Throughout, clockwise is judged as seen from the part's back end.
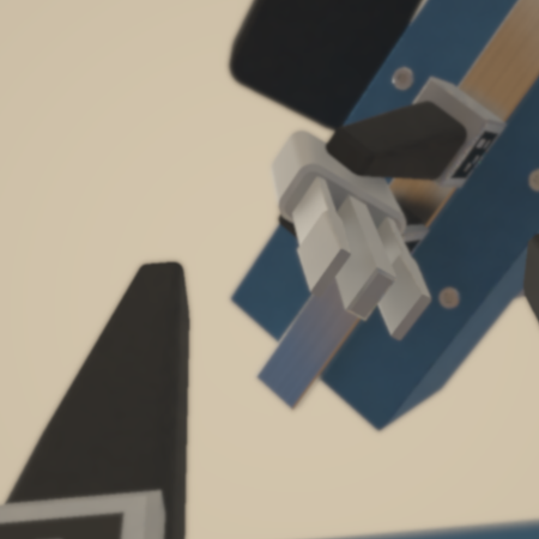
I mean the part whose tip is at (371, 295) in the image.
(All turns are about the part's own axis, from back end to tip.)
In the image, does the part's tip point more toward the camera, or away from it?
Toward
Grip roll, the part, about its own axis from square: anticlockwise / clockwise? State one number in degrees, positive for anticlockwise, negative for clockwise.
0
